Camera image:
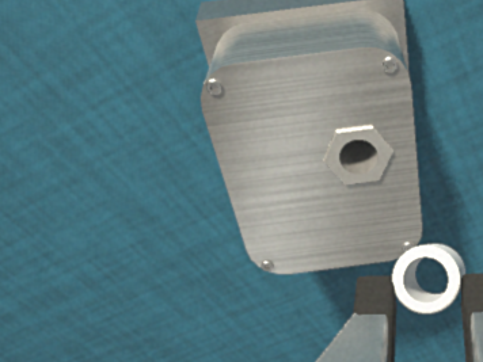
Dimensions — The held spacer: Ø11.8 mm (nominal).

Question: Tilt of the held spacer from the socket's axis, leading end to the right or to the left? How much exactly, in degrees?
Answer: Right, 10°
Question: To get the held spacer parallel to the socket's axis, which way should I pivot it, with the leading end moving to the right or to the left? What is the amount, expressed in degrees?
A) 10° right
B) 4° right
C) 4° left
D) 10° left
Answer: D
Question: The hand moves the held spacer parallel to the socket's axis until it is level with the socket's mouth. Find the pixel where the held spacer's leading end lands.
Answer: (396, 104)
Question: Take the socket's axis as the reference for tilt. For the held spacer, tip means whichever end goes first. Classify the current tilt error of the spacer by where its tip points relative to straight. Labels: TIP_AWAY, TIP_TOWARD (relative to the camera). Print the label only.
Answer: TIP_AWAY
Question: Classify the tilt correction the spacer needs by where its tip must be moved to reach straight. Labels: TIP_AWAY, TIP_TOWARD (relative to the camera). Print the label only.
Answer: TIP_TOWARD
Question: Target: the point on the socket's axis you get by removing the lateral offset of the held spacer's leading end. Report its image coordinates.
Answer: (377, 338)
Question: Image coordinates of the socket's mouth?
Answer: (358, 157)
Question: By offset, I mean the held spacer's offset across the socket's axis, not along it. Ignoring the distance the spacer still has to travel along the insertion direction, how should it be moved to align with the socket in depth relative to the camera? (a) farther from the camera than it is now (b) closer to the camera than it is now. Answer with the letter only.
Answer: a
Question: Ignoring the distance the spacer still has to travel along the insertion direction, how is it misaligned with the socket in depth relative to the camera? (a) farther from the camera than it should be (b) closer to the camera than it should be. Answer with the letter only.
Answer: b
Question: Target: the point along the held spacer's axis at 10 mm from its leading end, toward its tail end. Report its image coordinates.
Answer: (429, 277)
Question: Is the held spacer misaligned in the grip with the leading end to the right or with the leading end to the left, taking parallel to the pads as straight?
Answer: Right
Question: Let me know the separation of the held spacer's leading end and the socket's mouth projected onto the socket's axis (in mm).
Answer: 78.2 mm
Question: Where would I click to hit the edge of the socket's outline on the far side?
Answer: (361, 173)
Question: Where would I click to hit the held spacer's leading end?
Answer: (435, 274)
